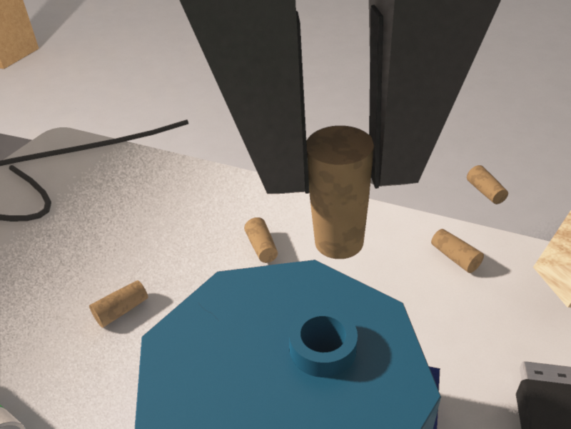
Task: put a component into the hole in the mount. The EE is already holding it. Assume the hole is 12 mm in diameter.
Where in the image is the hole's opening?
(323, 333)

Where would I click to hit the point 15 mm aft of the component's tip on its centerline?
(339, 183)

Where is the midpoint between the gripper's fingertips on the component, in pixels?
(339, 181)

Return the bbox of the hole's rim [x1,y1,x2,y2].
[300, 316, 346, 352]

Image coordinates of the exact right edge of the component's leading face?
(363, 241)

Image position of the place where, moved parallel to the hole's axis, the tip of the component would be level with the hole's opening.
(334, 365)

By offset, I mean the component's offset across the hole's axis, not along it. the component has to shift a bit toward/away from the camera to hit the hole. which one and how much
away, 10 mm

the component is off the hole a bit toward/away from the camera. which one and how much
toward, 10 mm

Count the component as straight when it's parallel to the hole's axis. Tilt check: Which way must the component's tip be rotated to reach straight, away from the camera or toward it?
The tip must be rotated 3° toward the camera.
